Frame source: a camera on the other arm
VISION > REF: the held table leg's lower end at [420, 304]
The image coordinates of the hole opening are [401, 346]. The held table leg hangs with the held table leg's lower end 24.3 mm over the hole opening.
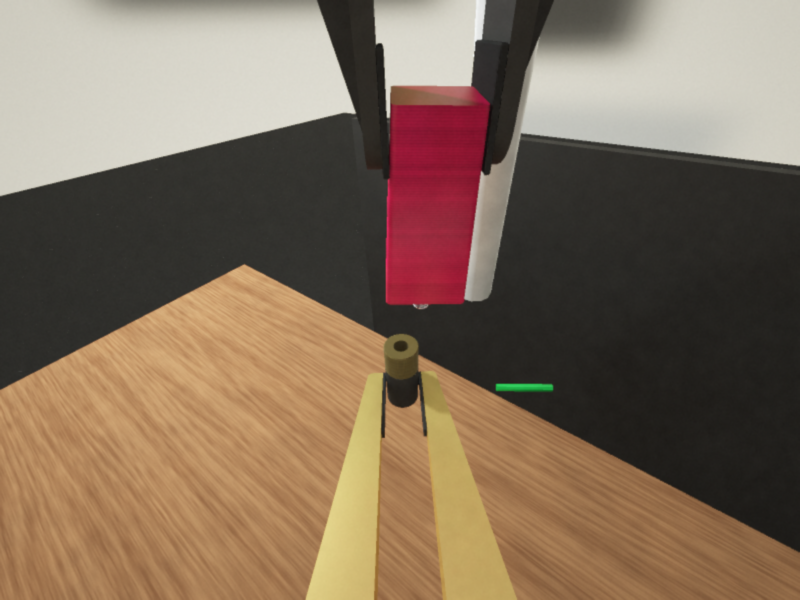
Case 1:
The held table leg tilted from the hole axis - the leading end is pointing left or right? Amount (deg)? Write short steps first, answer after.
Leading end at [420, 304]
50 mm back along its center line: [430, 171]
If it were straight, that would be at [423, 167]
The difference has a component of 6.9 px right
At about 3.6 px/mm, that's 6.9 / 3.6 = 1.9 mm
Its back end leans asin(1.9 / 50) = 2° that way, so its leading end points left
Answer: left, 2°

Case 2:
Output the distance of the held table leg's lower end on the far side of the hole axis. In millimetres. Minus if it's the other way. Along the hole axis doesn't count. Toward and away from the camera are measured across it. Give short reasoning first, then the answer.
Leading end at [420, 304], hole at [401, 346]
Gap along the axis ≈ 24.3 mm
Pushed straight in, it lands at [420, 348]
Its miss has a component of 2.1 px closer to the camera
Scale that way ≈ 1.74 px/mm
Offset = 2.1 / 1.74 = 1.2 mm
Answer: -1.2

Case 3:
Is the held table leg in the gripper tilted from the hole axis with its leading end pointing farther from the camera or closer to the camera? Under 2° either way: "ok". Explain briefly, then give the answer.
Leading end at [420, 304]
50 mm back along its center line: [430, 171]
If it were straight, that would be at [423, 167]
The difference has a component of 3.3 px closer to the camera
At about 1.17 px/mm, that's 3.3 / 1.17 = 2.8 mm
Its back end leans asin(2.8 / 50) = 3° that way, so its leading end points farther from the camera
Answer: farther
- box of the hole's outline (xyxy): [393, 340, 408, 351]
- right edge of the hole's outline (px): [408, 345]
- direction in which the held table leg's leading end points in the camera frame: [-0.01, 0.74, 0.67]
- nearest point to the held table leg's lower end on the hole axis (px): [399, 302]
